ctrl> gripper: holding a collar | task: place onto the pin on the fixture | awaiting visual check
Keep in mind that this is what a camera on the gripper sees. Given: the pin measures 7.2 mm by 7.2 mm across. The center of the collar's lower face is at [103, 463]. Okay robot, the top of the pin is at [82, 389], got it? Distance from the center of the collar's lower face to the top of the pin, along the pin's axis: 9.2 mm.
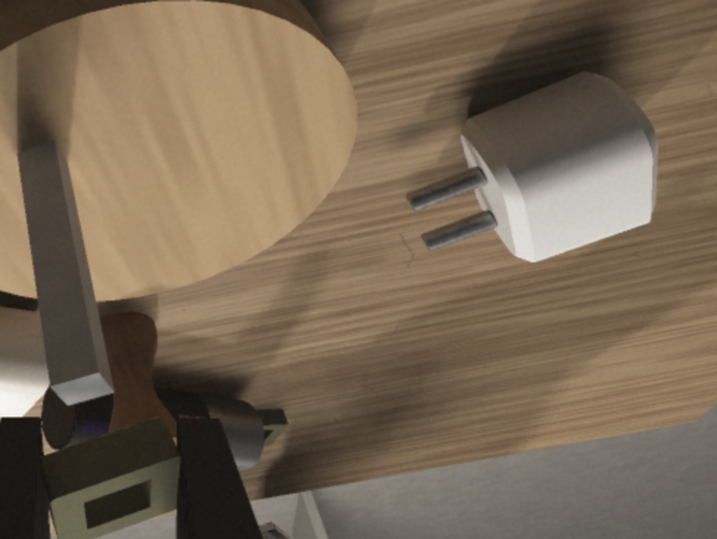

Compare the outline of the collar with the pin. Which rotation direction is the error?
Clockwise

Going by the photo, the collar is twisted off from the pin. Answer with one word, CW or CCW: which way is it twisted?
CW

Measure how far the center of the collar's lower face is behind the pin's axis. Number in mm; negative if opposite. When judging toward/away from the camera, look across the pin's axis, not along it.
3.1

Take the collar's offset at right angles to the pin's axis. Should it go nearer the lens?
Yes

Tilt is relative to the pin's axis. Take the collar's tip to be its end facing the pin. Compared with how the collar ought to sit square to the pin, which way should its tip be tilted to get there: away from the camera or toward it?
Toward it

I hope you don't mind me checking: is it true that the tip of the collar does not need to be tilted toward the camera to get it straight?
No

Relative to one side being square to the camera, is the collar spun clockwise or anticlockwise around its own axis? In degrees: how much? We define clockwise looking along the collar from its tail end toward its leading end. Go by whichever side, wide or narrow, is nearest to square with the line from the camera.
Clockwise, 6°

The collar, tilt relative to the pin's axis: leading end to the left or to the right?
Left

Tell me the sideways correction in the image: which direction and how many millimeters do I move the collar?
Left, 1.0 mm
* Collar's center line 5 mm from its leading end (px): [116, 500]
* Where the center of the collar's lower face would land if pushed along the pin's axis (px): [91, 397]
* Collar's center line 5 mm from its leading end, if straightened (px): [110, 503]
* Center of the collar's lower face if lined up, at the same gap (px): [94, 456]
